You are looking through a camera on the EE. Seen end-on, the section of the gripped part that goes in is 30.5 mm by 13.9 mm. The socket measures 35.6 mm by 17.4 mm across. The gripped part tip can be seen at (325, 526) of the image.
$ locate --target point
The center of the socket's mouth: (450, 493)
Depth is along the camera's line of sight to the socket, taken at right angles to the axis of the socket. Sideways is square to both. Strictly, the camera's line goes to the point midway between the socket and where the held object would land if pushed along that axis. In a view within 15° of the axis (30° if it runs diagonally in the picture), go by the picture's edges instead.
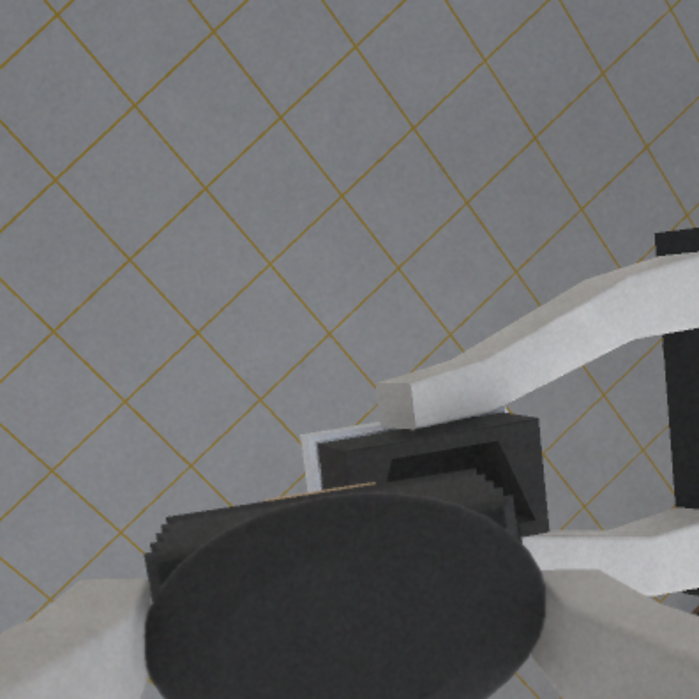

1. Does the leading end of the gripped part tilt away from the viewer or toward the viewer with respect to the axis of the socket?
Away
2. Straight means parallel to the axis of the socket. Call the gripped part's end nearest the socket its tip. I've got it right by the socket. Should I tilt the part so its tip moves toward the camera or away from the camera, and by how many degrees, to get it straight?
Tip toward the camera, 14.1°
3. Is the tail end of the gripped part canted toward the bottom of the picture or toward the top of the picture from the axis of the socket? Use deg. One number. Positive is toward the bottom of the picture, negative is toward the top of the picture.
6.2
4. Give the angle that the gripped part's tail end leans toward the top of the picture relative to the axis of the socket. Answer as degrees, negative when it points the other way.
-6.2
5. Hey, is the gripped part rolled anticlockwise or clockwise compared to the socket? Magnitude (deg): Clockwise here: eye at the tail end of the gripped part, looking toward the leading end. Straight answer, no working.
Anticlockwise, 1.2 deg
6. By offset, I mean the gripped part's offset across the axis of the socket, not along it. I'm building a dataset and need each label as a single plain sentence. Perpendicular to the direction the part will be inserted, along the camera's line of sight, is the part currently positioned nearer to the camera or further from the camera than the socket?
It is positioned nearer to the camera.
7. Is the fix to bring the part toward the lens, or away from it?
Away from the lens, 25 mm.
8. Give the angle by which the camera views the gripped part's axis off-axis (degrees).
9.9 deg
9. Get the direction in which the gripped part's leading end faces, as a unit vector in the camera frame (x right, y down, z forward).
[-0.06, -0.13, 0.99]
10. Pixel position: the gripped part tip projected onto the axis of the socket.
(468, 499)
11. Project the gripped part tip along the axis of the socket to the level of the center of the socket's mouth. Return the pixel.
(311, 519)
